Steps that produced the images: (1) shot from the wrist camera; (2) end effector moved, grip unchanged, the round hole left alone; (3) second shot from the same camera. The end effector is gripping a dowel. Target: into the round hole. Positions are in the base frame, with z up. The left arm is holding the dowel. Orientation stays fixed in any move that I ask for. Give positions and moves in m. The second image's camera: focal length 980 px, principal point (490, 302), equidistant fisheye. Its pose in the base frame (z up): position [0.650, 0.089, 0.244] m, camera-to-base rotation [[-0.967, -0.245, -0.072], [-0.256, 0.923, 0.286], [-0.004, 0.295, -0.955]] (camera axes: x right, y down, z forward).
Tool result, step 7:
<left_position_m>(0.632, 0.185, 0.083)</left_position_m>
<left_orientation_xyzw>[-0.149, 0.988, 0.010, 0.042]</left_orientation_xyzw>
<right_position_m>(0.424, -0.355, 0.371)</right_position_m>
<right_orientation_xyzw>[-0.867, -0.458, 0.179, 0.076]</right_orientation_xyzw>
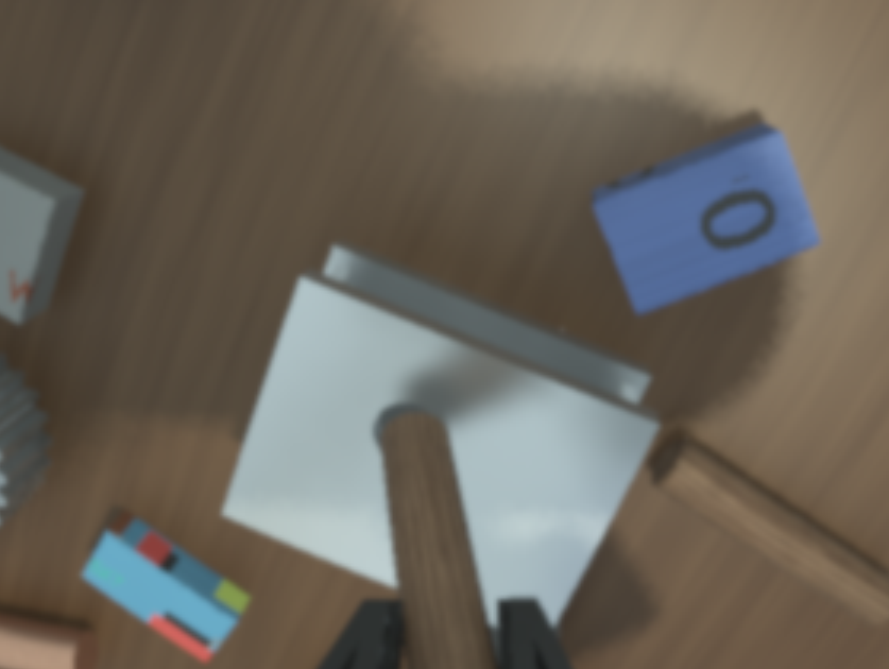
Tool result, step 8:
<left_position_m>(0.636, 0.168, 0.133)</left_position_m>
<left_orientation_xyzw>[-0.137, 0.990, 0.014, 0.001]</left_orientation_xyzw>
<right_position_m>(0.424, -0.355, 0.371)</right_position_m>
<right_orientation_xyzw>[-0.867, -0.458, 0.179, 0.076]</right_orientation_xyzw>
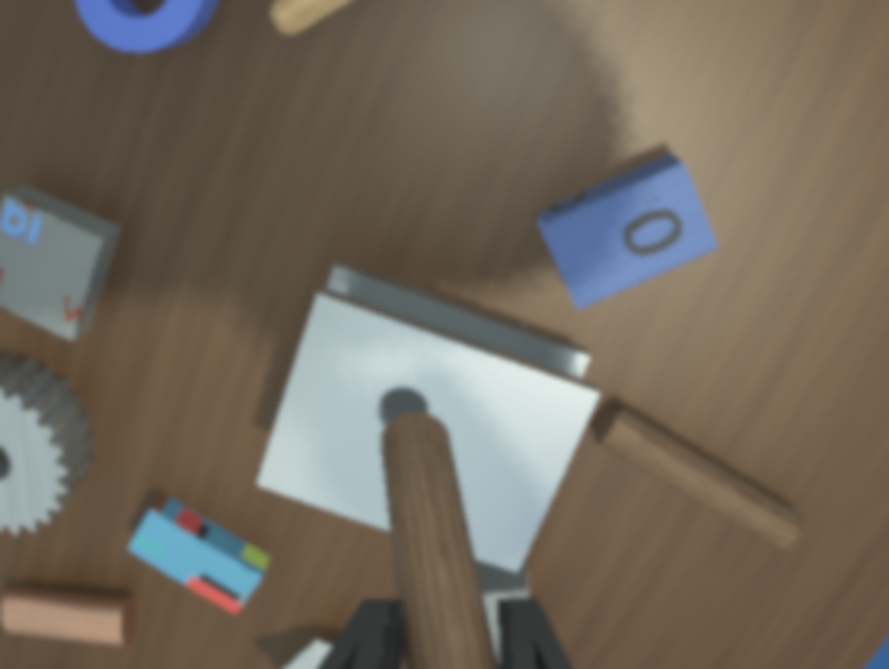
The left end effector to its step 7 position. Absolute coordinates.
(0.632, 0.185, 0.083)
